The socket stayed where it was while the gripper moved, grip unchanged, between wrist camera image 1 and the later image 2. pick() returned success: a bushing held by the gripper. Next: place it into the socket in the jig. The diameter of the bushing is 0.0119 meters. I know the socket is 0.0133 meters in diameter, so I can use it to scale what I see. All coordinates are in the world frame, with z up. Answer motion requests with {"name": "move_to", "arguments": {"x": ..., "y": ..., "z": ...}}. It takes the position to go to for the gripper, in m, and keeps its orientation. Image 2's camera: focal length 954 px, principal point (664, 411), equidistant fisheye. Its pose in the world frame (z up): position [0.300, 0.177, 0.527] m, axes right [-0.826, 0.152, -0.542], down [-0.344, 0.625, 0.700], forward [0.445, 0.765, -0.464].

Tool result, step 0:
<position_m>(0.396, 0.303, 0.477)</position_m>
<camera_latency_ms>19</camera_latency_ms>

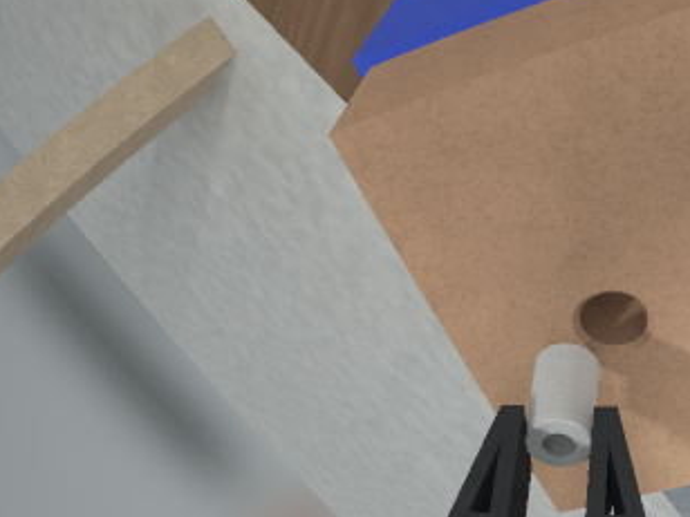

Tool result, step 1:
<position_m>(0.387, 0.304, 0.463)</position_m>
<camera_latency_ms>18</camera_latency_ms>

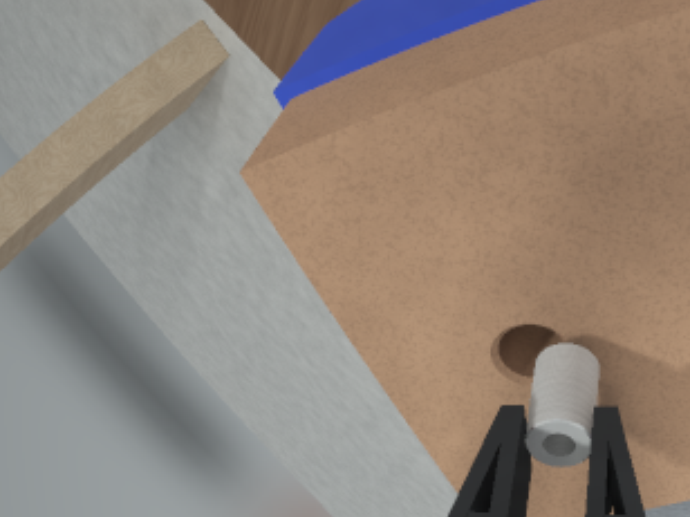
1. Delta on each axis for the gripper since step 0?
(-0.009, 0.001, -0.014)
